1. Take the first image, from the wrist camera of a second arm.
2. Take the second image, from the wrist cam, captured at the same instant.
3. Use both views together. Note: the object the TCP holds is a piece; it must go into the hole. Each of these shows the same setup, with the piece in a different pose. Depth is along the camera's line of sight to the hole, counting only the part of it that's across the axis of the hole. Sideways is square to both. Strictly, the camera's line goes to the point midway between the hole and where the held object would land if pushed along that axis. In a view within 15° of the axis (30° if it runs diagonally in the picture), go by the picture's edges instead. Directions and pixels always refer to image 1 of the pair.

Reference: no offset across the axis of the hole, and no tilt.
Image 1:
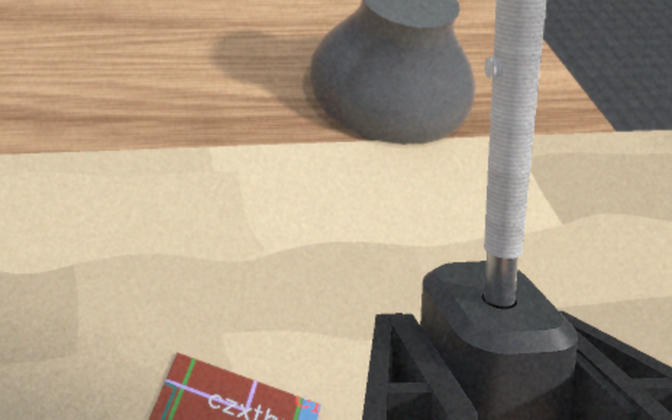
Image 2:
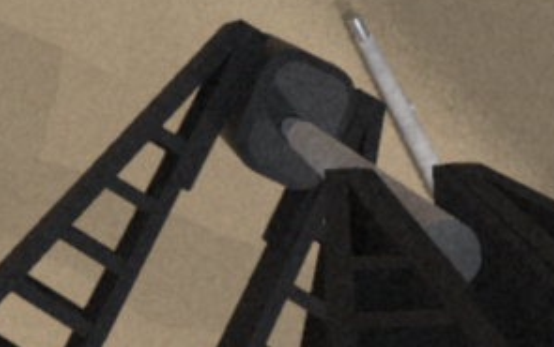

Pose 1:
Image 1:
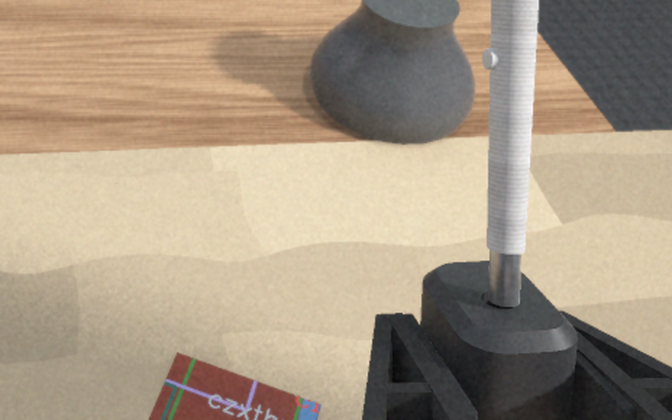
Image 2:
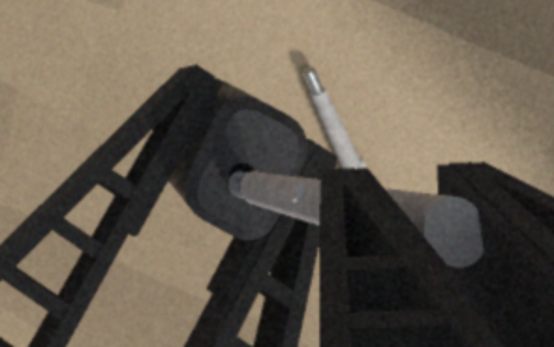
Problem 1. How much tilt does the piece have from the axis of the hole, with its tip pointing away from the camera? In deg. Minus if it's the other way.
-9
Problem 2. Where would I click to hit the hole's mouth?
x=499, y=299
